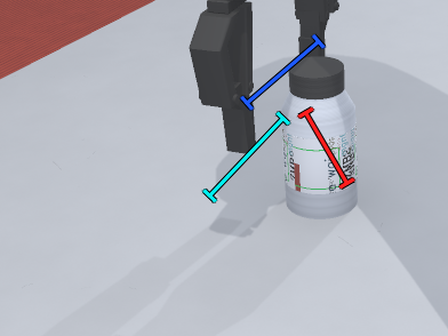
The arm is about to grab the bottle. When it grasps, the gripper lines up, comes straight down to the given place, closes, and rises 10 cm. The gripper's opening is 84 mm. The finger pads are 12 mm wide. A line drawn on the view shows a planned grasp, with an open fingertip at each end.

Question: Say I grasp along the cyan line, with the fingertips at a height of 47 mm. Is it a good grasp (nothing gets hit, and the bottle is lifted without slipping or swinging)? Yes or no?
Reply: No
